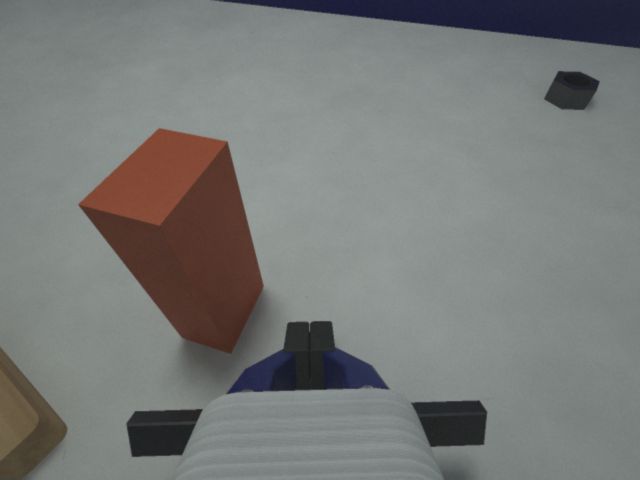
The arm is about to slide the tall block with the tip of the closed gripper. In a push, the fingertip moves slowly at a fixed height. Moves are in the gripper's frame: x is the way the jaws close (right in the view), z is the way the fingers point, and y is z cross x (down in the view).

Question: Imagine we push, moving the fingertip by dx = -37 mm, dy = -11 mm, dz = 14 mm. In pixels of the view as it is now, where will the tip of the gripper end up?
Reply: [232, 306]

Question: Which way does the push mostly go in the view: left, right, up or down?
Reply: left

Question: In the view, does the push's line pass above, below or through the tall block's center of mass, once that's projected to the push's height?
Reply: Through it

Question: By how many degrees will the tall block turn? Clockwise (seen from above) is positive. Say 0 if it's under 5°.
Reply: 0
